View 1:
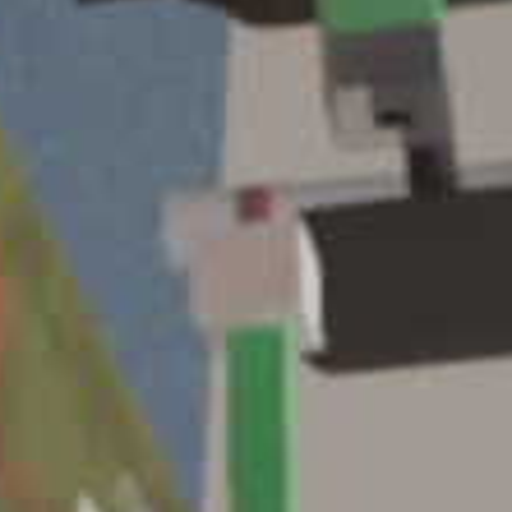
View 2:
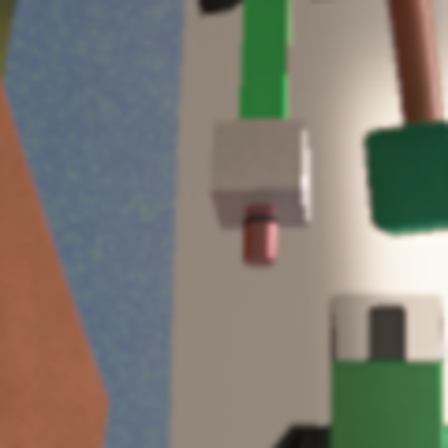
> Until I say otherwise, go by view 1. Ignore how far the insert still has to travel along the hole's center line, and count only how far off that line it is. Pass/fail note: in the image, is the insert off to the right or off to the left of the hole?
Off to the left

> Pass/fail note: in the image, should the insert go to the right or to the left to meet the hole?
To the right

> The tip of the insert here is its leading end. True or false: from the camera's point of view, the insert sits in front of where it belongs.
False

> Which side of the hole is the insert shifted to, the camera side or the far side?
The far side, 4.8 mm.
